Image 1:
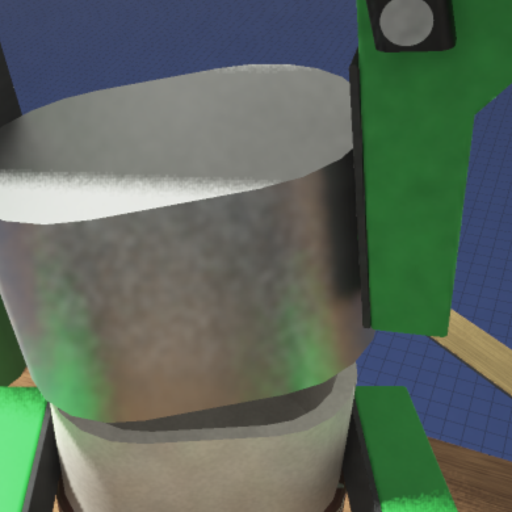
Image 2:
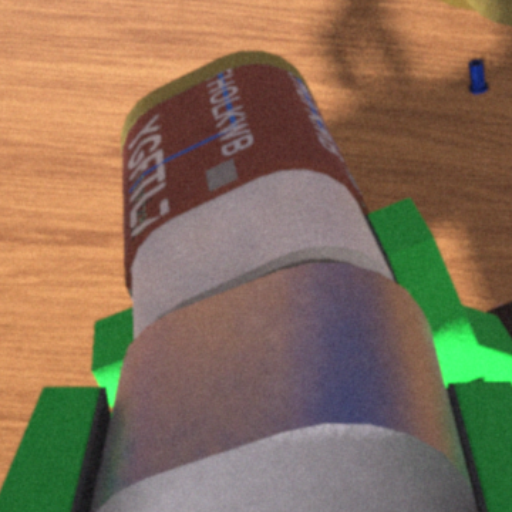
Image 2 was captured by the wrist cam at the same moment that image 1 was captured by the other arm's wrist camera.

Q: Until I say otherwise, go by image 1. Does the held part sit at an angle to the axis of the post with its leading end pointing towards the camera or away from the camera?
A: towards
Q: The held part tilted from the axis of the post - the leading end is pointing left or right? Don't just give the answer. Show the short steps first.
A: Leading end at (201, 317)
30 mm back along its center line: (165, 136)
If it were straight, that would be at (201, 139)
The difference has a component of 36.6 px left
At about 7.94 px/mm, that's 36.6 / 7.94 = 4.6 mm
Its rear end leans asin(4.6 / 30) = 9° that way, so its leading end points right
=> right
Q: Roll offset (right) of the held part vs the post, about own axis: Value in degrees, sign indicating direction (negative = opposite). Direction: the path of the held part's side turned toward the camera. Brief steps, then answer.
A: Across its leading end, its midline runs from (31, 348) to (371, 285)
Matched to the post, that would run from (32, 344) to (372, 289)
So it's rolled about 2° right
=> 2
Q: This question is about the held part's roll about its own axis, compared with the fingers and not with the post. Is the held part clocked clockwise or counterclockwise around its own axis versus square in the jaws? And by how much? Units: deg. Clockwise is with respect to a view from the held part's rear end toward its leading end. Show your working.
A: Across its leading end, its midline runs from (31, 348) to (371, 285)
Square in the fingers, that would run from (52, 300) to (377, 337)
So it's rolled about 25° counterclockwise
=> 25° counterclockwise
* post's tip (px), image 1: (201, 353)
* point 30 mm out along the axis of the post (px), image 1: (202, 188)
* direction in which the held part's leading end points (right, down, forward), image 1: [0.15, 0.85, 0.51]
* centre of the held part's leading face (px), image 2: (276, 369)
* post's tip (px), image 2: (271, 343)
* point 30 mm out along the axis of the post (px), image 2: (307, 492)
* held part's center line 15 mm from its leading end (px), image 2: (277, 444)
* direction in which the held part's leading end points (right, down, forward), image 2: [0.00, -0.52, 0.85]
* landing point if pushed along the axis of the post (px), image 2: (269, 341)
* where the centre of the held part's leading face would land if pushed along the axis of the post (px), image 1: (201, 350)
